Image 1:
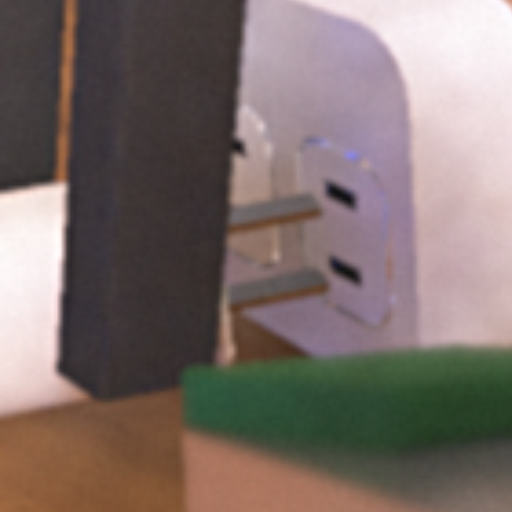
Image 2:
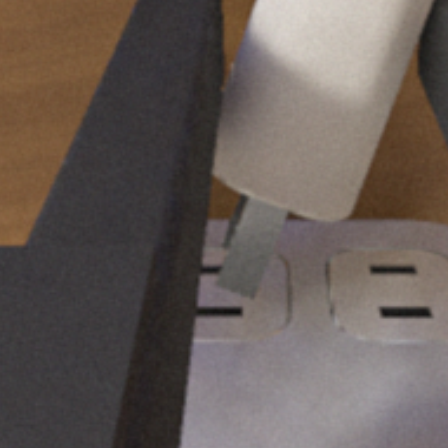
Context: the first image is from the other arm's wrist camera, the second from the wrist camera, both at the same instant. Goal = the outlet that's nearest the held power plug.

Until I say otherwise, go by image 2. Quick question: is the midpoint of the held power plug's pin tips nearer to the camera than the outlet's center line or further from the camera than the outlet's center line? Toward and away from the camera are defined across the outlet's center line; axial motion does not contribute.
Further

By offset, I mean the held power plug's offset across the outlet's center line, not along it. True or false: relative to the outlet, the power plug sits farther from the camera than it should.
True

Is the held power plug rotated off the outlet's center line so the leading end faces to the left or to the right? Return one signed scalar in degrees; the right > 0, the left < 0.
-21.3

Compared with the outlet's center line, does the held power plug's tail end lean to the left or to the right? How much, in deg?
21.3 deg right

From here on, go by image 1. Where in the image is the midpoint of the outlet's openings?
[343, 233]

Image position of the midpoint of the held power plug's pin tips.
[322, 242]

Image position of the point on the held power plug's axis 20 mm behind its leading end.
[192, 267]

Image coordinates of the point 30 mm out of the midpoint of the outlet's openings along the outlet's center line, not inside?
[175, 296]

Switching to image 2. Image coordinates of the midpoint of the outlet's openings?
[220, 289]

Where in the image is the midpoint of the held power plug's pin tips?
[236, 271]

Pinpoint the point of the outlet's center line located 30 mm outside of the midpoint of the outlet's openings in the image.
[217, 105]

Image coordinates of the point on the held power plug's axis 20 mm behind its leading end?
[279, 157]

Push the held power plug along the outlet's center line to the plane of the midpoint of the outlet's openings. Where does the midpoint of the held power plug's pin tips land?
[236, 284]

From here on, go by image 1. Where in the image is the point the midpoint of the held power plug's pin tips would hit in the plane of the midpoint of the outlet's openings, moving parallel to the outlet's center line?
[333, 237]
